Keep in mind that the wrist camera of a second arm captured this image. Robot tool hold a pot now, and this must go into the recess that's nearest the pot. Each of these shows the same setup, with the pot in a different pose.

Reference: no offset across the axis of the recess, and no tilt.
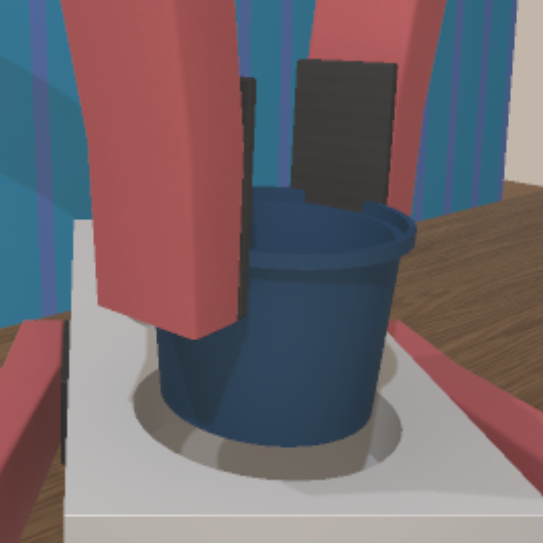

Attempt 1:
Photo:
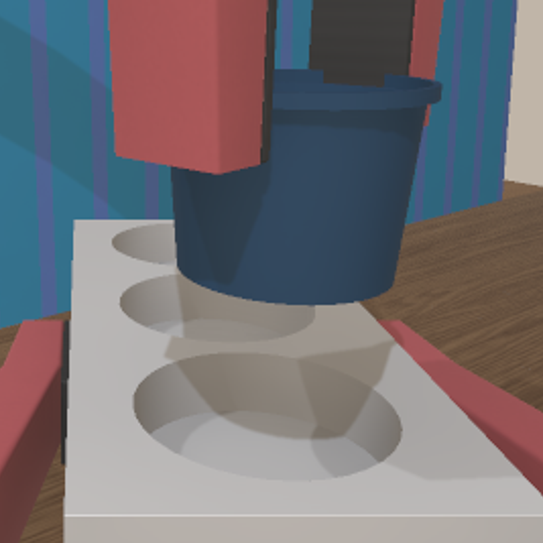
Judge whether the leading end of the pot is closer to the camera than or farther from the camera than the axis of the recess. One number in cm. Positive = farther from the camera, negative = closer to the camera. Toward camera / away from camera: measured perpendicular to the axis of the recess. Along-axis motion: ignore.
0.17
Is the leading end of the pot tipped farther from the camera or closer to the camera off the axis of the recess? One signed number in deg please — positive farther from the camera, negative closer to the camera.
0.1
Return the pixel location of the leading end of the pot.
(282, 267)

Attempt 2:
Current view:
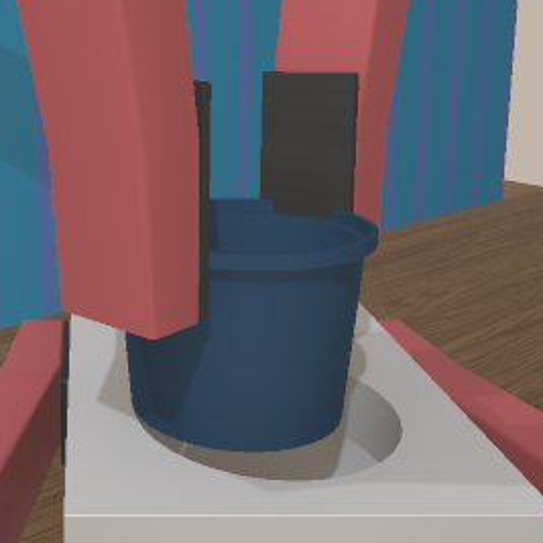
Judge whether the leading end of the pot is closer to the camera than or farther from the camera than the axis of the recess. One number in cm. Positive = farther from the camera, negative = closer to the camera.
-0.12
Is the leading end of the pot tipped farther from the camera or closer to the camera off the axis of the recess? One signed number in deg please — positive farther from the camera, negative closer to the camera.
-2.6
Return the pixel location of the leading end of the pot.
(234, 401)

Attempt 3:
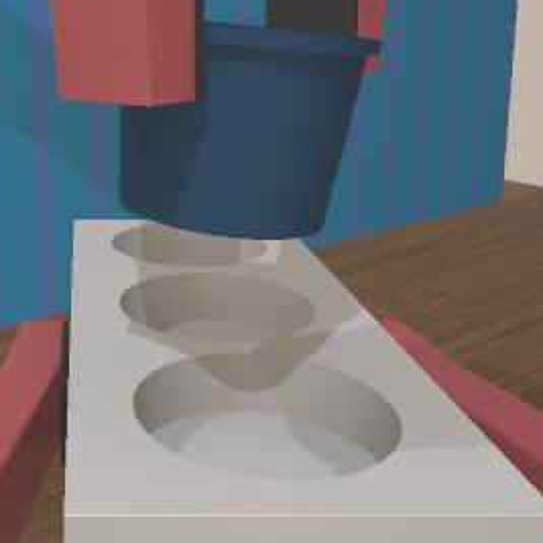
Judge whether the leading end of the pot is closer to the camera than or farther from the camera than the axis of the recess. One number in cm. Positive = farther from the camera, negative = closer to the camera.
0.65
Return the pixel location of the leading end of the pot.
(219, 209)

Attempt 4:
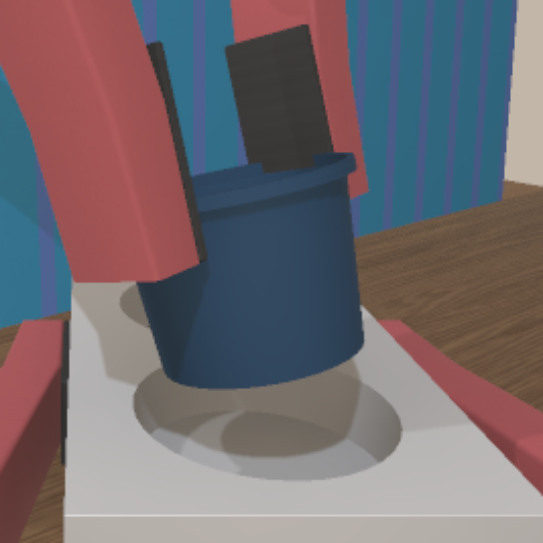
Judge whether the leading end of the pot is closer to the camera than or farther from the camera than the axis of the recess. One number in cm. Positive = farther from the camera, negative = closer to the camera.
0.52
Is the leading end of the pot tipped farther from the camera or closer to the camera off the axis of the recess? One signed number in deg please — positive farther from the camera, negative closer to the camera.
-5.7
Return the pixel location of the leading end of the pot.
(261, 352)
